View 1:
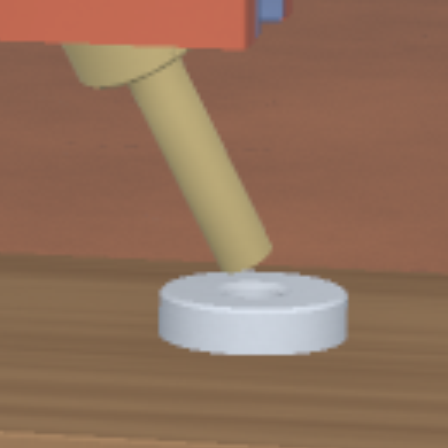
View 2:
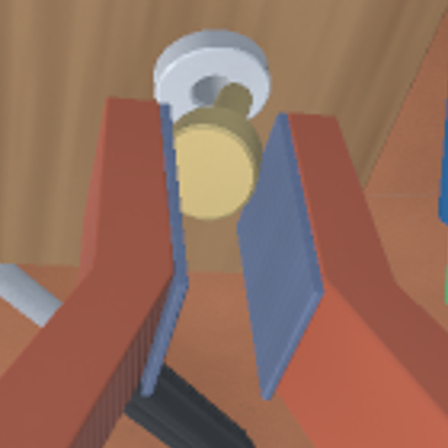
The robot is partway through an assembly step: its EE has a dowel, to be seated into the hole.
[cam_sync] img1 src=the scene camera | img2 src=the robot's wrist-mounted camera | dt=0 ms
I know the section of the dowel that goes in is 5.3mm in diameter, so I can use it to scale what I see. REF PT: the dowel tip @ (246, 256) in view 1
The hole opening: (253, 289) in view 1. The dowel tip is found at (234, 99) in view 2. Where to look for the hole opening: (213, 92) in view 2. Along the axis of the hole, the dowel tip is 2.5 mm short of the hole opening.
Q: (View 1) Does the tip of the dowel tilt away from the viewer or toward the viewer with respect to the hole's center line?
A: away

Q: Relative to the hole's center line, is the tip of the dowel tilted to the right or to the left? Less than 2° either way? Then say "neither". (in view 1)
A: right

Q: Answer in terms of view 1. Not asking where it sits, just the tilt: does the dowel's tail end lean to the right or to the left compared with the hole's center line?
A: left

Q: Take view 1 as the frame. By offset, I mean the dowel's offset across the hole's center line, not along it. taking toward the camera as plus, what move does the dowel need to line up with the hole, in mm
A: +2.9 mm

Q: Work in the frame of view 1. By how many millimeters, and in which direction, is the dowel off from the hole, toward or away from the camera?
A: 2.9 mm away from the camera
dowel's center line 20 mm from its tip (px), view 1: (155, 74)
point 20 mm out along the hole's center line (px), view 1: (258, 71)
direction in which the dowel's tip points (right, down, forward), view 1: [0.41, 0.77, 0.49]
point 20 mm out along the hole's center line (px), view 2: (227, 192)
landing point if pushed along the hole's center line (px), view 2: (233, 88)
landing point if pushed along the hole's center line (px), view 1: (245, 282)
